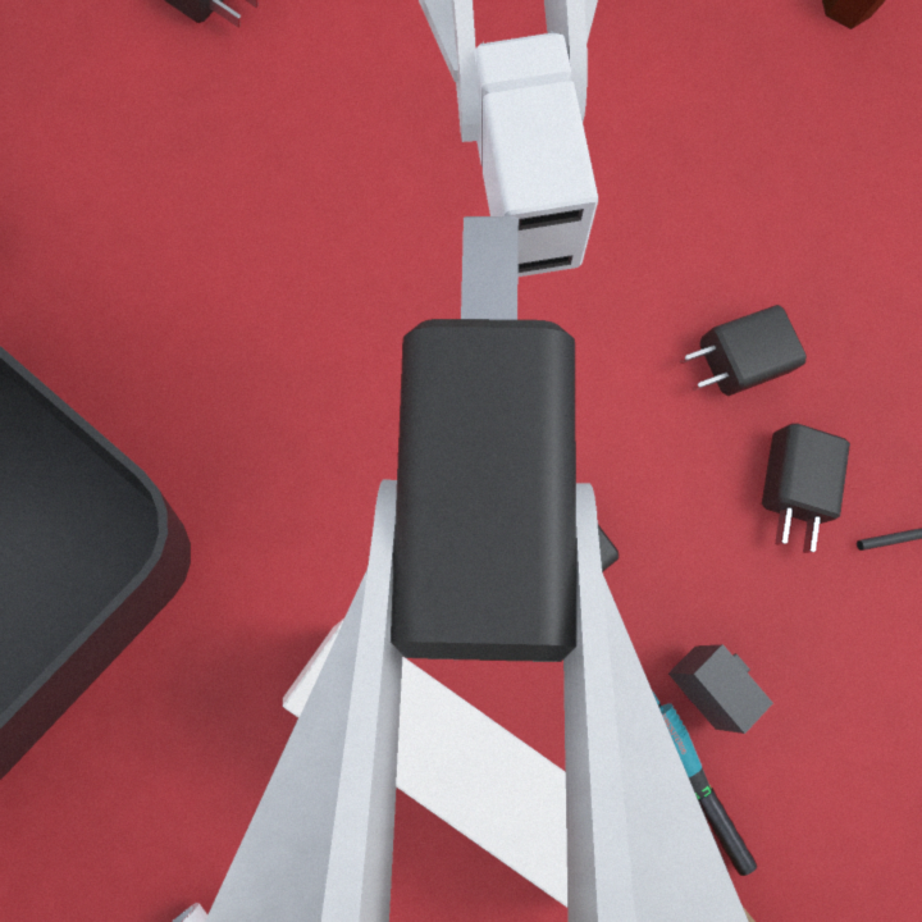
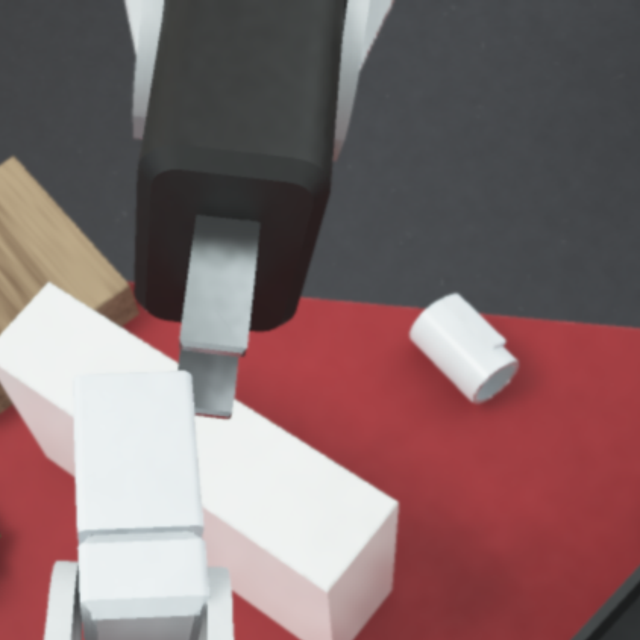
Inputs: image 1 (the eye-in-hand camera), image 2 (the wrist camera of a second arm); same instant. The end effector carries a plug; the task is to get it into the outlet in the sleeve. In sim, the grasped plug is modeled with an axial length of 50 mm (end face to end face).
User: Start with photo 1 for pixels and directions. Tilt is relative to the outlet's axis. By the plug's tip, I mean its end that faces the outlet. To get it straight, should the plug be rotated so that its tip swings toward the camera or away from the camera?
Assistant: Toward the camera
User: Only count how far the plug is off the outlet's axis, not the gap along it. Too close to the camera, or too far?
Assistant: Too close.
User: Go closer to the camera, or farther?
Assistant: Farther.
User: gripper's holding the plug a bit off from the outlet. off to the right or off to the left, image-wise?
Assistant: to the left
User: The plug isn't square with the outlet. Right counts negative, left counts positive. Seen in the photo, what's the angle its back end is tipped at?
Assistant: 10°
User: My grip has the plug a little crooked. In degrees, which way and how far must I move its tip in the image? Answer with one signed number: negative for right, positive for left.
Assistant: 10°
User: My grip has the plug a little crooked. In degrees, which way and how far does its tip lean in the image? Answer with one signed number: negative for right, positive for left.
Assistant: -10°
